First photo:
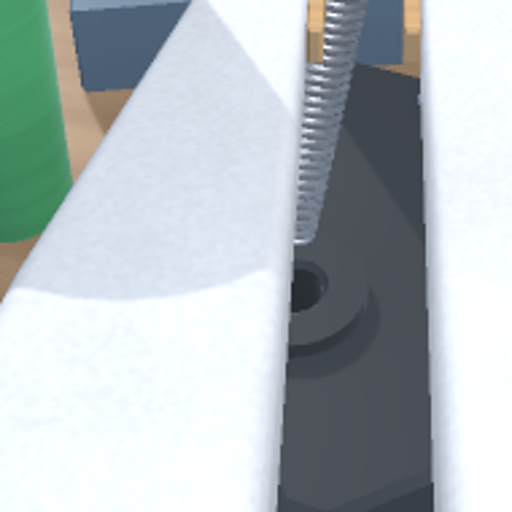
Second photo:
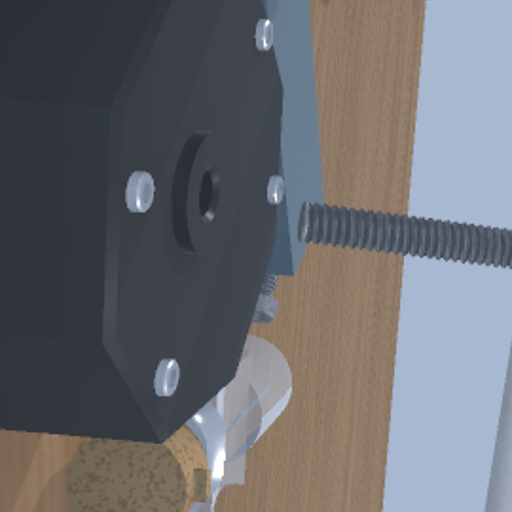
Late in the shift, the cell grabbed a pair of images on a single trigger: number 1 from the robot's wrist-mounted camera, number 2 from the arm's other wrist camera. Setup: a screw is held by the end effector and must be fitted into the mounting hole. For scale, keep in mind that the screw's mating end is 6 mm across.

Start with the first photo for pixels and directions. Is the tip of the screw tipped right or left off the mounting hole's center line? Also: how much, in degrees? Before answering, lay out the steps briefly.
Tip at (289, 231)
20 mm back along its center line: (325, 68)
If it were straight, that would be at (279, 96)
The difference has a component of 48.9 px right
At about 9.55 px/mm, that's 48.9 / 9.55 = 5.1 mm
Its back end leans asin(5.1 / 20) = 15° that way, so its tip points left
Final answer: 15° left
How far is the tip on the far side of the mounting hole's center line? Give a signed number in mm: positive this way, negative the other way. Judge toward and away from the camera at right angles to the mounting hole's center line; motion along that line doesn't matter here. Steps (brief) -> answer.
The first photo: tip at (289, 231), mounting hole at (294, 286)
The second photo: tip at (301, 221), mounting hole at (209, 193)
Let g be the gap along the axis, d the offset away from the first photo's camera, and s the offset to the right in the first photo
s ≈ -0.1 mm
In the first photo it looks 5.8 mm out along the axis: 0.66 g + 0.75 d = 5.8
In the second photo it looks 12.1 mm out along the axis: 0.95 g + 0.26 d + 0.19 s = 12.1
Solving: g = 14.0 mm, d = -4.6 mm
Final answer: -4.6
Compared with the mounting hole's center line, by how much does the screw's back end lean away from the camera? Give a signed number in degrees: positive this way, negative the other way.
16
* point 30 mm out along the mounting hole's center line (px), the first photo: (280, 95)
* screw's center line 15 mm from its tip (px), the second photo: (409, 235)
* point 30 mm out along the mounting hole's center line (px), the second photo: (424, 213)
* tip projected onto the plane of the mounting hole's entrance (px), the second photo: (198, 212)
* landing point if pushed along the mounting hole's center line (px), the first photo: (296, 316)
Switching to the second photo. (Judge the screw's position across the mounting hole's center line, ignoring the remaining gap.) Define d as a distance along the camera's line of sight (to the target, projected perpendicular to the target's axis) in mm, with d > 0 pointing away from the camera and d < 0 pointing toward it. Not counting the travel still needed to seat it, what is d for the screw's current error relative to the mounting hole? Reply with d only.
-3.6
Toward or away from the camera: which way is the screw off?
Toward the camera
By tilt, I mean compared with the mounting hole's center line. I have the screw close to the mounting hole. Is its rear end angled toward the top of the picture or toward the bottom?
Bottom
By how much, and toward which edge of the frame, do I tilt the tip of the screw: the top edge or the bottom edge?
3° toward the bottom edge
